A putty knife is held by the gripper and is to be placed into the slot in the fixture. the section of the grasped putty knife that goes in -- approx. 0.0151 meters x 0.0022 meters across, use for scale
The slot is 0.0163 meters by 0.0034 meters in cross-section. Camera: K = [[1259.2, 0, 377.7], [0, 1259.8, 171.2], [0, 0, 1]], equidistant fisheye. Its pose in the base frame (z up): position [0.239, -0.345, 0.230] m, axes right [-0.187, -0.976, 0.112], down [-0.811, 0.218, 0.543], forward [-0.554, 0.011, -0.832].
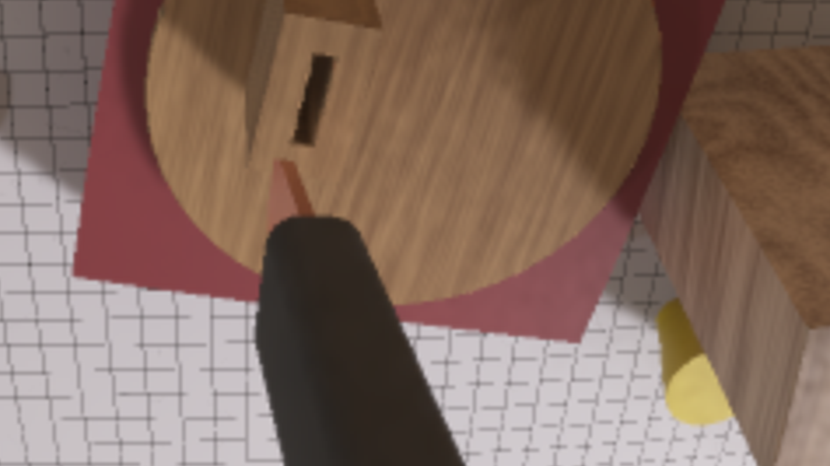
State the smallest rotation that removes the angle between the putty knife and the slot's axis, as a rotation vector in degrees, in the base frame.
[-7, -10, 0]
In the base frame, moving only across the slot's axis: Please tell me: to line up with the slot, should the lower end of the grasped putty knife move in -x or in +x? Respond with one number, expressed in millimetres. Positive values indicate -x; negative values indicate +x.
-7.3
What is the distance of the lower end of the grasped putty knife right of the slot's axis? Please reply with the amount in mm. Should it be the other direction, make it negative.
-7.5
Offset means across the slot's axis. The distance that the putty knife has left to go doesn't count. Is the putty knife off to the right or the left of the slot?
It's off to the left.
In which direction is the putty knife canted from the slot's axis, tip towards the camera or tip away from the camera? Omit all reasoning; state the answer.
away
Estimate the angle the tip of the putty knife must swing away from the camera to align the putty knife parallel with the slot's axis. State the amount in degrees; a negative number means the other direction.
-11
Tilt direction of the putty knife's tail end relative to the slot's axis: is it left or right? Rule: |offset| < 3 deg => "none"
right
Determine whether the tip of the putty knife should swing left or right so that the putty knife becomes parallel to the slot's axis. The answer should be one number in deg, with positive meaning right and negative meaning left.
6
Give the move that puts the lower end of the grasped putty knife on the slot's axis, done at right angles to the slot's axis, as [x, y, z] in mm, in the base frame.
[7.3, -8.6, 0.0]
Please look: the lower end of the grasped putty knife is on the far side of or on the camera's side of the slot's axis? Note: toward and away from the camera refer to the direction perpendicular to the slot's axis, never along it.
far side
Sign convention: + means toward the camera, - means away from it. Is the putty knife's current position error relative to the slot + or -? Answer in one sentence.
The error is -.
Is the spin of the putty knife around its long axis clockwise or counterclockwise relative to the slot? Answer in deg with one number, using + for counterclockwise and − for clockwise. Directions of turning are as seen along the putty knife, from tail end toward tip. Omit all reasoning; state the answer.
4
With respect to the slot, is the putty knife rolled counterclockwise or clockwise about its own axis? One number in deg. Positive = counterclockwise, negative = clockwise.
4
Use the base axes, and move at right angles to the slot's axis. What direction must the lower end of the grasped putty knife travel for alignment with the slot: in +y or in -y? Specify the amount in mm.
-y, 8.6 mm
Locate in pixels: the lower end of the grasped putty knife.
(274, 187)
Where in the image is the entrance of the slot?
(313, 101)
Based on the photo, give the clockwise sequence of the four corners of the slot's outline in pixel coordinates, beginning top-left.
(314, 54), (335, 58), (312, 145), (291, 142)
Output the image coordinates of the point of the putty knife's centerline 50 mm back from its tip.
(326, 346)
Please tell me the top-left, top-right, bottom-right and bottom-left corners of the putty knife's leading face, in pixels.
(274, 159), (281, 160), (274, 214), (267, 213)
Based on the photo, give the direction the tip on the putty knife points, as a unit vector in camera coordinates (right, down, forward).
[-0.20, -0.37, 0.91]
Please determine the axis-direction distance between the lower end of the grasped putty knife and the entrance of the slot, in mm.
10.6 mm
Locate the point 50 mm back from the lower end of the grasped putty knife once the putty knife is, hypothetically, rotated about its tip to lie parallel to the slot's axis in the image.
(292, 413)
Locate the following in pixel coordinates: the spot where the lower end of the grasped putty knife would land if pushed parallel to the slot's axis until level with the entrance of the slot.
(271, 150)
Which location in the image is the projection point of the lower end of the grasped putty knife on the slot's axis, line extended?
(318, 136)
